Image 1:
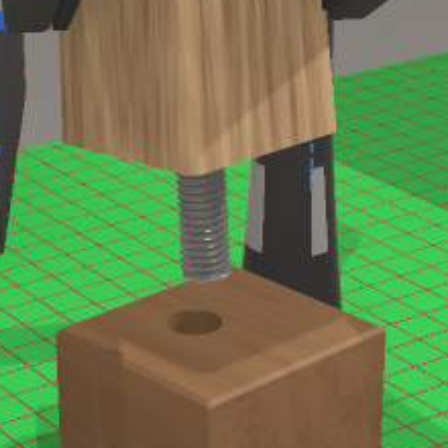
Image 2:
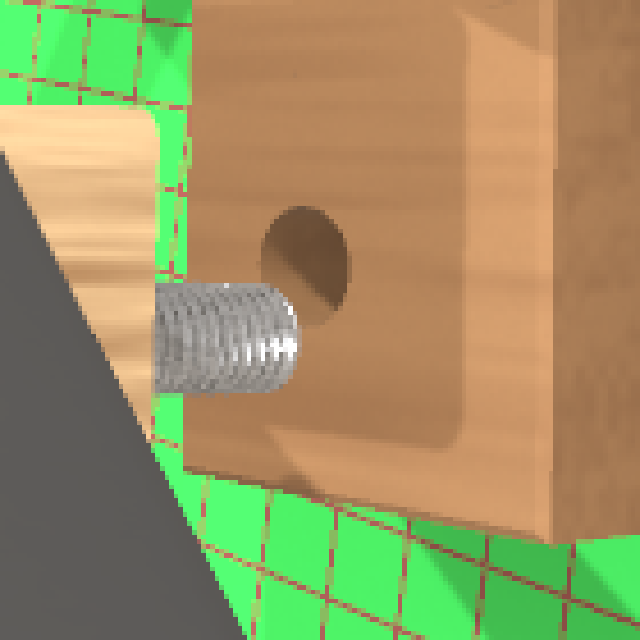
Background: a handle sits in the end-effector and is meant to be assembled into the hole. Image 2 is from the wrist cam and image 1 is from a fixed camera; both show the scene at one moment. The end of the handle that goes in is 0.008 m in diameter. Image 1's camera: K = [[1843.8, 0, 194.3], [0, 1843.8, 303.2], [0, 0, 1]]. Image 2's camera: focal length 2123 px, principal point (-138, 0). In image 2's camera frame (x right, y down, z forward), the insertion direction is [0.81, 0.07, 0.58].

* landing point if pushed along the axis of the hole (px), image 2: (381, 334)
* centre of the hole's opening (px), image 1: (193, 322)
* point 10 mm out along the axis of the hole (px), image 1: (193, 266)
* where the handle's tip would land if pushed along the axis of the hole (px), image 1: (206, 345)
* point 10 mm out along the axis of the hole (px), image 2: (212, 267)
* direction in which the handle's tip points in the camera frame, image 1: [0.05, 0.93, 0.35]
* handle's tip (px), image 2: (265, 337)
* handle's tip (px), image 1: (206, 274)
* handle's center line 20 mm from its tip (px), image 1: (199, 152)

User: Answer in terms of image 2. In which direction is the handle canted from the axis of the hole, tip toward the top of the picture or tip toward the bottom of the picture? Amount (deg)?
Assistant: 1.0° down
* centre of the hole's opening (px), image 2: (303, 266)
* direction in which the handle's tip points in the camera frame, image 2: [0.86, 0.08, 0.51]

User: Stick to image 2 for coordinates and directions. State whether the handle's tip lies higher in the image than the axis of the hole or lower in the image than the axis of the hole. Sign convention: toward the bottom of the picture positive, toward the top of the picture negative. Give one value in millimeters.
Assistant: 5.3

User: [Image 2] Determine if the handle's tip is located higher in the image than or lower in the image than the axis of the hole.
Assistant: lower

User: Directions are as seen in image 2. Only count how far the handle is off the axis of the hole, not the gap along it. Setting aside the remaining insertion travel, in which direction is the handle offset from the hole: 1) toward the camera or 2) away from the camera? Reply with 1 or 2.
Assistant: 1
